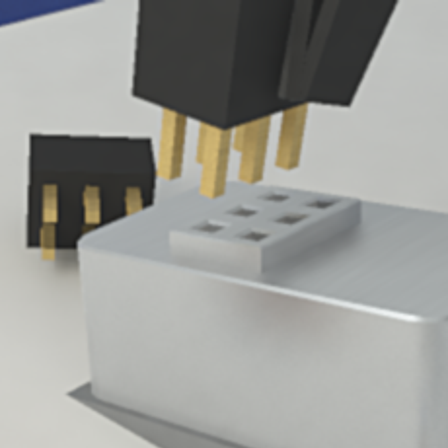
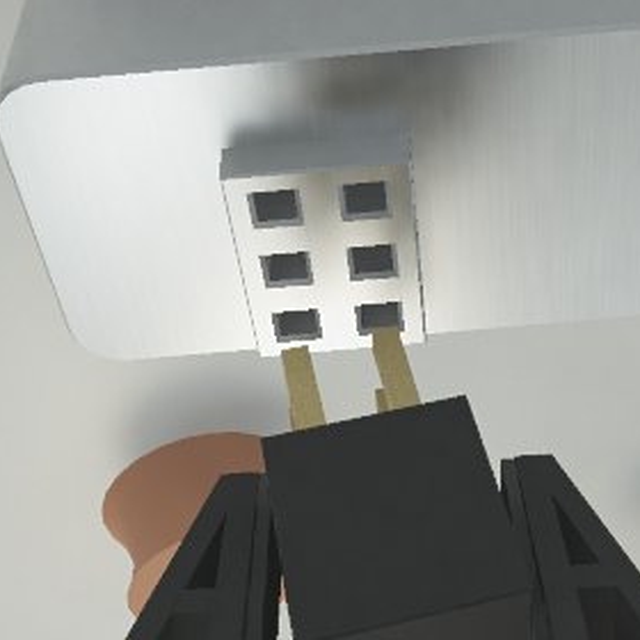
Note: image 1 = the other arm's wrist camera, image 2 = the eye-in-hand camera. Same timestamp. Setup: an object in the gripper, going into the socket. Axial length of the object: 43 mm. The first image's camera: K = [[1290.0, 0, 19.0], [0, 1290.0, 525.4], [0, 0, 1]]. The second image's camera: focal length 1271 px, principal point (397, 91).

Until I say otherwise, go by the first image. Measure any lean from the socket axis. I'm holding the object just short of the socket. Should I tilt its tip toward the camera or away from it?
Toward the camera.
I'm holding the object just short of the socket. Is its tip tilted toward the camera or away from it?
Away from the camera.
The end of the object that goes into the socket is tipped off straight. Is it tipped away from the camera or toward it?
away
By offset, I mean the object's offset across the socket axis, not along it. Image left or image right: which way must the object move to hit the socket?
Image right
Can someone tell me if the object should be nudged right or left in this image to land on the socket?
It should be nudged right.
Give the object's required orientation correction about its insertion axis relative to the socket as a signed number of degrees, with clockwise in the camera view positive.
-3°
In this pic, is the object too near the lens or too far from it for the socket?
Too near
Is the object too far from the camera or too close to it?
Too close to the camera, by 11 mm.
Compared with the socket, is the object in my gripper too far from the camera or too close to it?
It's too close to the camera.
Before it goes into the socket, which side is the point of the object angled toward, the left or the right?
It's angled toward the left.
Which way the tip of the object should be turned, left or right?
It should be turned to the right.
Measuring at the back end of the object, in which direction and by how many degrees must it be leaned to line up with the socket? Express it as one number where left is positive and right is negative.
+9°
